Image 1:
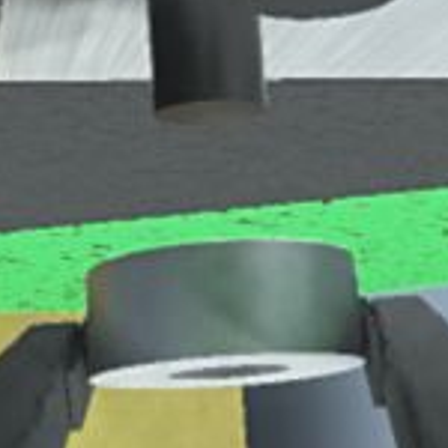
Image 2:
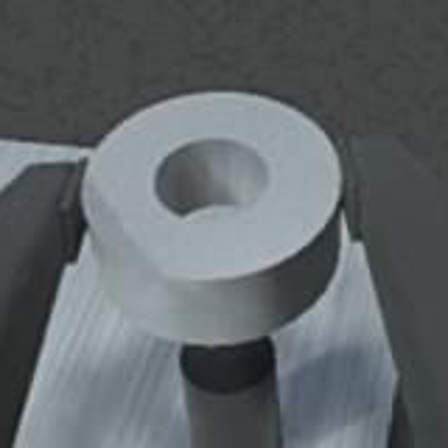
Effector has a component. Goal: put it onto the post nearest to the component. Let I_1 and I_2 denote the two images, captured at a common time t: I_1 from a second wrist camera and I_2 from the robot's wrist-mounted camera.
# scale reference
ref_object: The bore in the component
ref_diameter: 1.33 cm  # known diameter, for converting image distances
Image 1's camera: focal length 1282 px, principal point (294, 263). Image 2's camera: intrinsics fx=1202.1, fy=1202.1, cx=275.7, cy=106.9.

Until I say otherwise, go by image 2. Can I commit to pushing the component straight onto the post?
Not yet. Tilt the component's rear end 5° away from the camera, pivoting on its leading end. Shift the component 2.9 mm toward the camera. Then push it straight on.
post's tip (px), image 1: (210, 113)
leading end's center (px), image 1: (221, 266)
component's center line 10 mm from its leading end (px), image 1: (227, 356)
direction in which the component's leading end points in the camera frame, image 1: [-0.08, -0.98, 0.18]
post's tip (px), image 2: (227, 355)
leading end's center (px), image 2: (218, 246)
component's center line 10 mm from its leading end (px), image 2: (212, 189)
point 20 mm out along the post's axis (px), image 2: (215, 241)
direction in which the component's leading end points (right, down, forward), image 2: [0.04, 0.74, 0.68]
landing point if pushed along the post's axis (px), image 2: (228, 338)
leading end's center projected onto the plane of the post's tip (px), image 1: (210, 119)
